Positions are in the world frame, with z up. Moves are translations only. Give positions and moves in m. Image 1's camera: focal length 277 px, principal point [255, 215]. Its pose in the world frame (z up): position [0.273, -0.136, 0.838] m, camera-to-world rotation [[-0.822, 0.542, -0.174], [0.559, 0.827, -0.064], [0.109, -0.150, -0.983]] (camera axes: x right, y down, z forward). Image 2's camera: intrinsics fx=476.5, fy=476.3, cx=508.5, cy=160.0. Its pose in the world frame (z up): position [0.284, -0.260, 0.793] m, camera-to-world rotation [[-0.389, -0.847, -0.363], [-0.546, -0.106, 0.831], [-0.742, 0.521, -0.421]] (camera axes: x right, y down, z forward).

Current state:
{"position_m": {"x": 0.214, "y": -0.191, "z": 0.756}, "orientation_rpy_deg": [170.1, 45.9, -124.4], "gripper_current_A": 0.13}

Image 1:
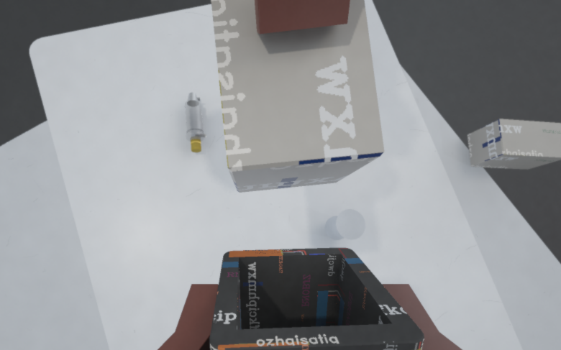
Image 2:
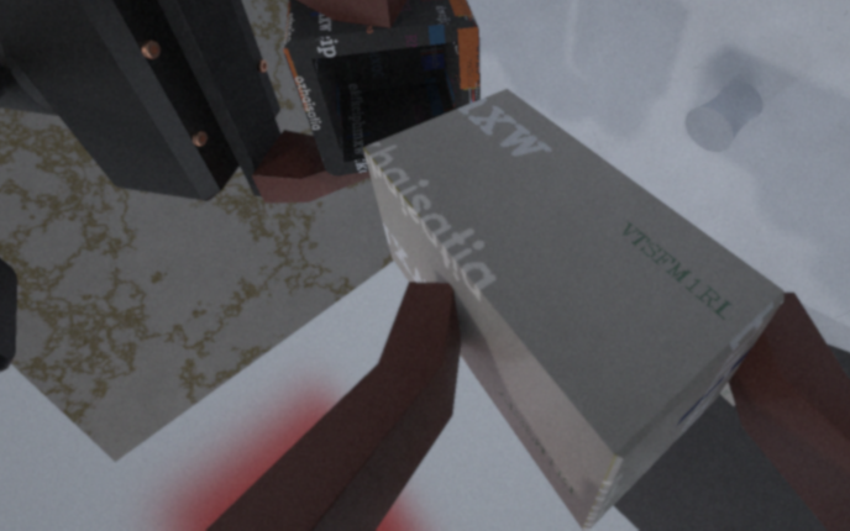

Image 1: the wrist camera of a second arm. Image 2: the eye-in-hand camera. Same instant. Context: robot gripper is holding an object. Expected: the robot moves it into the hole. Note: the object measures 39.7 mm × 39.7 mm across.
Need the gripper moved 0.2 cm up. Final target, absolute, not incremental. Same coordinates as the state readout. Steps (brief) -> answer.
Now at {"x": 0.214, "y": -0.191, "z": 0.756}
Move by {"x": 0.000, "y": 0.000, "z": 0.002}
x: 0.214 + 0.000 = 0.214
y: -0.191 + 0.000 = -0.191
z: 0.756 + 0.002 = 0.758
Answer: {"x": 0.214, "y": -0.191, "z": 0.758}

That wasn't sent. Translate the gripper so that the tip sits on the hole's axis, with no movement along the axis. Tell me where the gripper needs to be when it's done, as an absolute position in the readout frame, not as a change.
{"x": 0.216, "y": -0.187, "z": 0.765}
